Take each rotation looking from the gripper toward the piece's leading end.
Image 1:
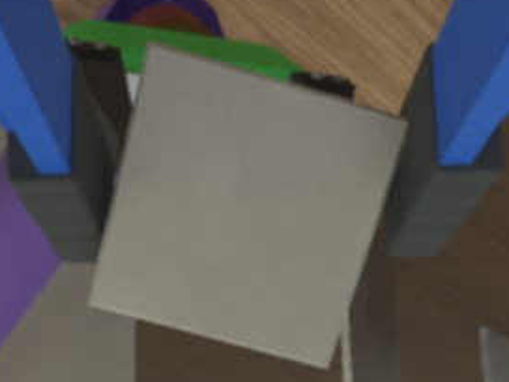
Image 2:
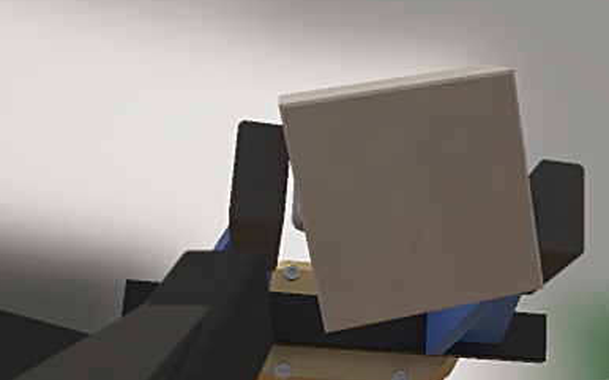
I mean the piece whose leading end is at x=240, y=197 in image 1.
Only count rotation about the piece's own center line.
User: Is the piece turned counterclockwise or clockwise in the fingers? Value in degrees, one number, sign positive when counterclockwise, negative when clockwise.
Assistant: -17

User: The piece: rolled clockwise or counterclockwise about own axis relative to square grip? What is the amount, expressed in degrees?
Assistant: Clockwise, 17°
